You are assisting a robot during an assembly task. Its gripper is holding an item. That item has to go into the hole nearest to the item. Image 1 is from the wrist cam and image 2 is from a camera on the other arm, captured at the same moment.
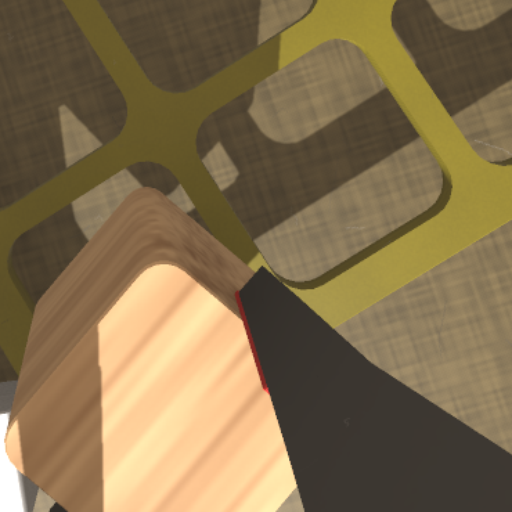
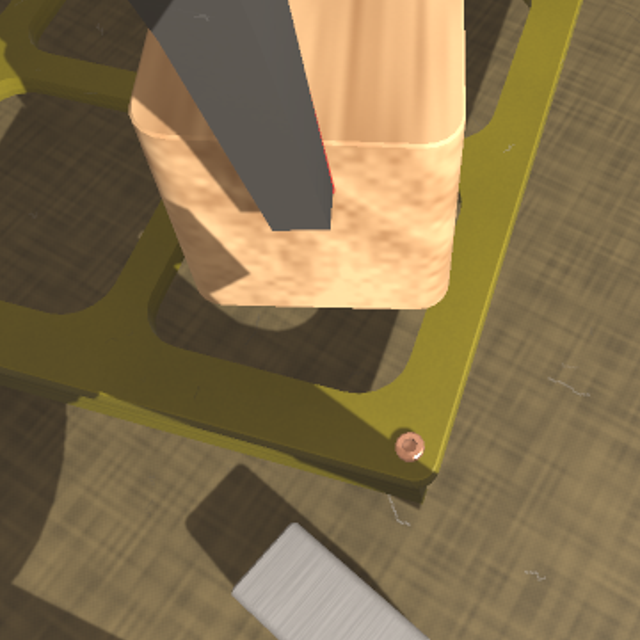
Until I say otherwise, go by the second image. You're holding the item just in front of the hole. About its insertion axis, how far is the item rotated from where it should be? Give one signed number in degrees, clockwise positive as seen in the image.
-17°

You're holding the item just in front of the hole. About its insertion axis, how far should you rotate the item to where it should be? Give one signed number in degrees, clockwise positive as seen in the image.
+17°

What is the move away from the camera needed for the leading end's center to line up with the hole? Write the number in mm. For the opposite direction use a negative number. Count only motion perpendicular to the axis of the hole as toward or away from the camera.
-2

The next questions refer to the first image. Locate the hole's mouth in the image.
(128, 284)

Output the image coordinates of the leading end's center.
(153, 305)

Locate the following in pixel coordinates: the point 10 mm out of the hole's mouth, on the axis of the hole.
(126, 301)

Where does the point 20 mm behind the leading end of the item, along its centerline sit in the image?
(160, 350)

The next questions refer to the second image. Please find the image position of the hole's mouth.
(309, 251)

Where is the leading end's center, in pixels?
(330, 204)

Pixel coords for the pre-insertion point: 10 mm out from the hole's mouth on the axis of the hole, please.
(300, 224)

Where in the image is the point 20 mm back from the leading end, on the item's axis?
(322, 136)

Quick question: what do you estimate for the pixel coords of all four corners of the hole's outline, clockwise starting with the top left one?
(239, 124), (472, 176), (393, 404), (129, 334)

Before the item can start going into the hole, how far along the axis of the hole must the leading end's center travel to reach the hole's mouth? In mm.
11 mm

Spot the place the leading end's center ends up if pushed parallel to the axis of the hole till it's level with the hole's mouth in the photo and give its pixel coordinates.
(338, 234)

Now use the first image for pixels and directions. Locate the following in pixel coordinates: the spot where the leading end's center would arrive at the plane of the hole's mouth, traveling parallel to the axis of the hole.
(153, 287)
